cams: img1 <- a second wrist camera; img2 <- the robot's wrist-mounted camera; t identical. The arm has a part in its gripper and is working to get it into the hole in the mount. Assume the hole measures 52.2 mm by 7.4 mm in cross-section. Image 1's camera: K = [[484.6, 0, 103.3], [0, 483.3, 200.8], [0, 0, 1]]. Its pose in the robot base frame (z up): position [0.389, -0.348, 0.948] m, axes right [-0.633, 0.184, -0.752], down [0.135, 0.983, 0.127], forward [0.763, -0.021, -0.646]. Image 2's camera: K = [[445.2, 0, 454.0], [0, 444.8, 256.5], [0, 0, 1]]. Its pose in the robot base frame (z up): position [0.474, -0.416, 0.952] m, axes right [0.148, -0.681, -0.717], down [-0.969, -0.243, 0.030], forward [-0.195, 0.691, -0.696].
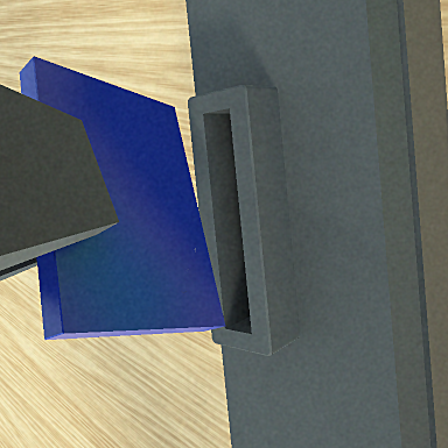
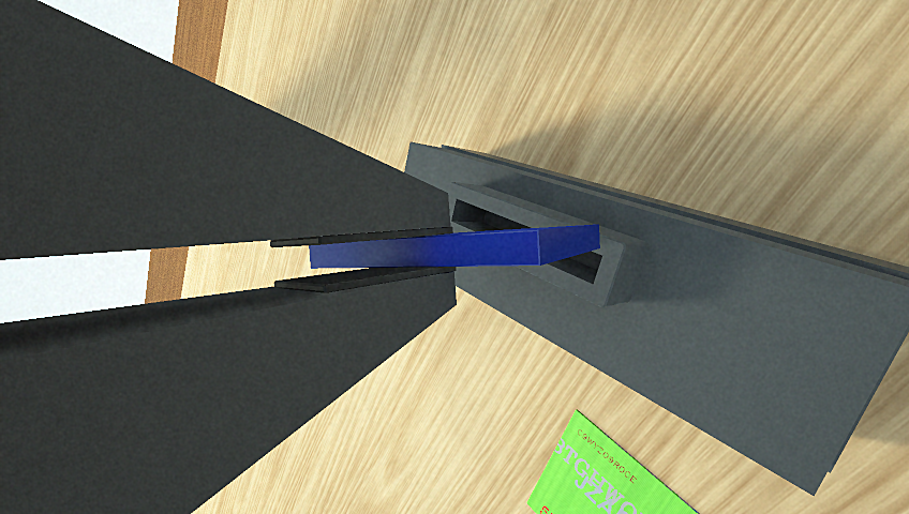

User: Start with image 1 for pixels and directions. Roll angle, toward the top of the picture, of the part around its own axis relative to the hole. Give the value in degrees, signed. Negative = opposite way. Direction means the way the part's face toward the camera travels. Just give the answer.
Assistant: 21
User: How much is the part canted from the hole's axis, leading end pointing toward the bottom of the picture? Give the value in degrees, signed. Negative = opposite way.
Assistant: 15
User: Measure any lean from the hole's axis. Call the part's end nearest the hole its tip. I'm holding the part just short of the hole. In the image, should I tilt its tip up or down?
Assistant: Up
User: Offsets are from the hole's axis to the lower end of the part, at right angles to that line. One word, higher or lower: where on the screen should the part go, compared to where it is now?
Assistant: lower
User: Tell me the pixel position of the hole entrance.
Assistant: (227, 222)
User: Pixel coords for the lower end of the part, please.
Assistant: (189, 211)
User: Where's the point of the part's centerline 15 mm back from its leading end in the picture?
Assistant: (138, 202)
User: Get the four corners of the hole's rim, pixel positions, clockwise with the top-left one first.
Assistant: (203, 113), (229, 108), (251, 334), (224, 328)
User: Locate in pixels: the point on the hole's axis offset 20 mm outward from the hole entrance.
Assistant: (170, 237)
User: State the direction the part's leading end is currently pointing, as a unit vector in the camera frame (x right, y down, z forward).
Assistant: [0.78, 0.13, 0.61]
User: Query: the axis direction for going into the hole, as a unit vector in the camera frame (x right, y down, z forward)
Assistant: [0.75, -0.13, 0.65]
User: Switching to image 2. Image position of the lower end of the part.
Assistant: (497, 240)
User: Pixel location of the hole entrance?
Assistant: (515, 235)
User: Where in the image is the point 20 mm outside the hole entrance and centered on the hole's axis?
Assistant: (465, 235)
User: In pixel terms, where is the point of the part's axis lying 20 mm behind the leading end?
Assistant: (456, 246)
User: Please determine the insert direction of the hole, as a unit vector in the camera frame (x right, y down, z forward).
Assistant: [0.72, -0.03, 0.70]
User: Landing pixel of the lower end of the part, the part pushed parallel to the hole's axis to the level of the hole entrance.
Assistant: (528, 240)
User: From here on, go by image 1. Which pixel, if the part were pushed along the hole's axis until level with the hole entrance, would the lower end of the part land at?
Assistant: (224, 203)
